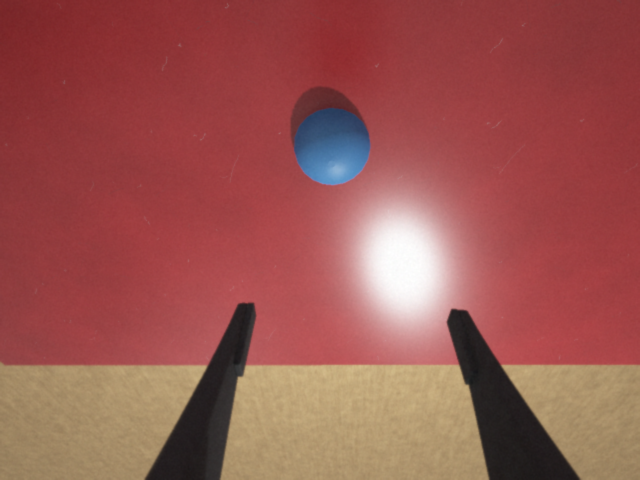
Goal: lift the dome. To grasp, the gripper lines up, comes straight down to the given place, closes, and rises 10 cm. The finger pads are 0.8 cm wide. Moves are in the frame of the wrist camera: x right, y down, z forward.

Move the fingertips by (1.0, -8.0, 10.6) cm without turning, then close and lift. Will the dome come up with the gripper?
No.

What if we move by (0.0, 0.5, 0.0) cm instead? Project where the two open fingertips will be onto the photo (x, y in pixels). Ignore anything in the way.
(255, 323) and (448, 329)

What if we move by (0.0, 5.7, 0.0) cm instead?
(255, 460) and (448, 468)

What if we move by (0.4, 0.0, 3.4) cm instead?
(277, 294) and (430, 299)

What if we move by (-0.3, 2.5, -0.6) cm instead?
(242, 383) and (444, 390)

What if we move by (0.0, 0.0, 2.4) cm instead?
(265, 298) and (428, 303)

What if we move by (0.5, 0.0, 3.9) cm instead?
(280, 293) and (429, 297)

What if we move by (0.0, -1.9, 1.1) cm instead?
(260, 255) and (438, 260)
